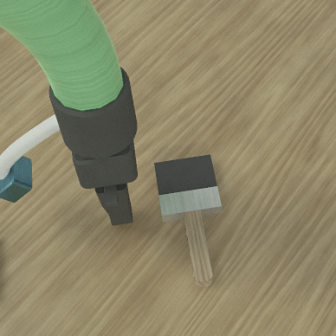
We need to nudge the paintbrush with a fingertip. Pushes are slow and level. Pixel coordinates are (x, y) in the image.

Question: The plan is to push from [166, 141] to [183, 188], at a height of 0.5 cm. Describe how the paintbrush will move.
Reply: It slides along with almost no turn.
